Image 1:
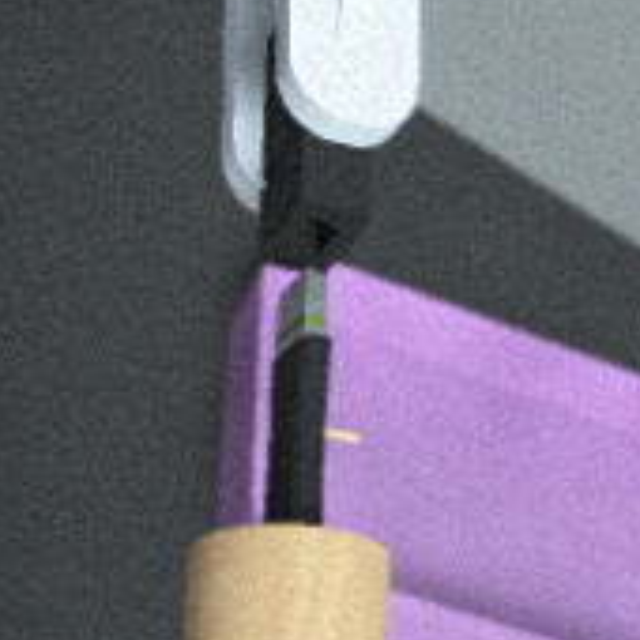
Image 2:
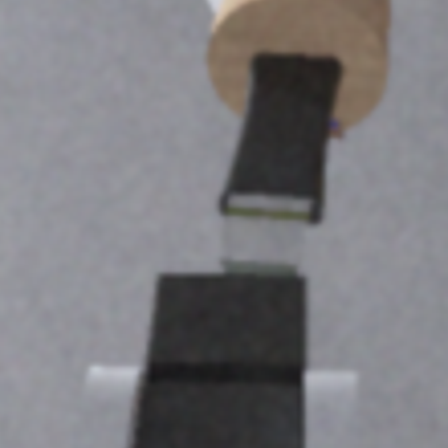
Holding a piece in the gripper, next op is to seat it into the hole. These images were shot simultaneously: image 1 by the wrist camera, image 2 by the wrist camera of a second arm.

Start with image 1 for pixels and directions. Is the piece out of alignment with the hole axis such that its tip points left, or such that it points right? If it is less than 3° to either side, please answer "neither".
neither
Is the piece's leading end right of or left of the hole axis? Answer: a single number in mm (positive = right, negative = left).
-0.6
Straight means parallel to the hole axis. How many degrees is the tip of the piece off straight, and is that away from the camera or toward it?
5°, toward the camera
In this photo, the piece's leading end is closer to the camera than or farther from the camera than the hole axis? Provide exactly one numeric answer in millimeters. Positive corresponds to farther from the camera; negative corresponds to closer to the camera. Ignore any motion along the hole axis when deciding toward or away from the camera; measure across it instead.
1.4
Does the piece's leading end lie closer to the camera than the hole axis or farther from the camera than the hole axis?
farther
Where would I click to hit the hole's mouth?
(313, 241)
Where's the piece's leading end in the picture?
(304, 283)
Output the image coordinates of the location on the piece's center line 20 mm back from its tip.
(290, 547)
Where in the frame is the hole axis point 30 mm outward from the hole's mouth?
(307, 639)
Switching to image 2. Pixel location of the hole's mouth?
(232, 309)
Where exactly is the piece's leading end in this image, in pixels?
(259, 273)
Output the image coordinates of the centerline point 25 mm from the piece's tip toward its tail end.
(302, 31)
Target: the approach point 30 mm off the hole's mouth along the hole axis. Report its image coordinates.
(255, 12)
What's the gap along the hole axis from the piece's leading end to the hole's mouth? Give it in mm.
2.9 mm
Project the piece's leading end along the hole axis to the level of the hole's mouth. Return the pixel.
(257, 310)
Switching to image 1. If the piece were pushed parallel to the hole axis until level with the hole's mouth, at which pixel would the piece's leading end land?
(305, 251)
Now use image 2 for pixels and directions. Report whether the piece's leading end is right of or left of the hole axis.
right
